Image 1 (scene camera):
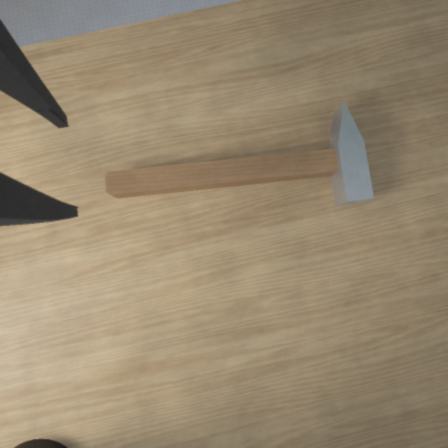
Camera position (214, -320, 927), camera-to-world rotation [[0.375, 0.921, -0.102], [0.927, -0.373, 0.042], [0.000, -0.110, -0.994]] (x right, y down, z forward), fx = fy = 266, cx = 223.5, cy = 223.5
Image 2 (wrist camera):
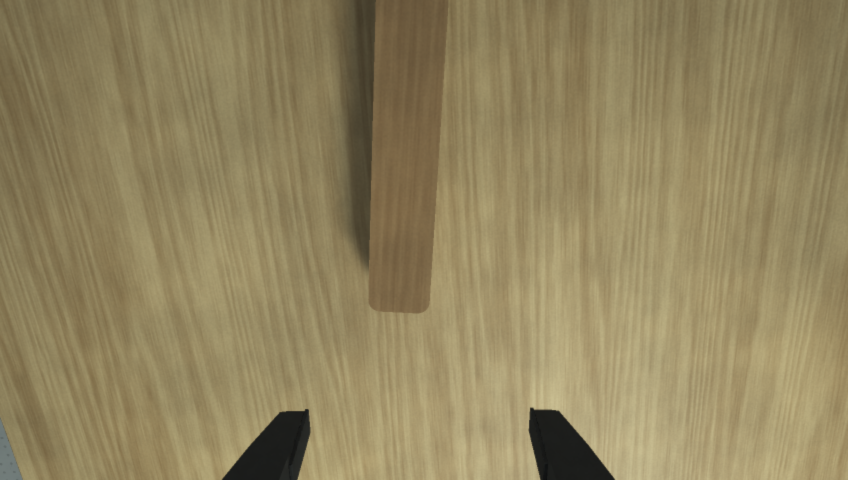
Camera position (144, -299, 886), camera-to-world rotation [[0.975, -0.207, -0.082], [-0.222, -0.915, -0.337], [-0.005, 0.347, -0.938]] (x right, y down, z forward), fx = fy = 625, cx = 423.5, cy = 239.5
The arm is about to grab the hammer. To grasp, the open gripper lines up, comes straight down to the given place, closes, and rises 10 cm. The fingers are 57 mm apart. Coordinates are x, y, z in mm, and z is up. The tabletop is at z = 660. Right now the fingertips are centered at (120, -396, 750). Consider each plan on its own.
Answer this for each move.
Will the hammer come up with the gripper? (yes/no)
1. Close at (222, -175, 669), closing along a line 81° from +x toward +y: no
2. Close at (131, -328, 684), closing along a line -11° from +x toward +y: no
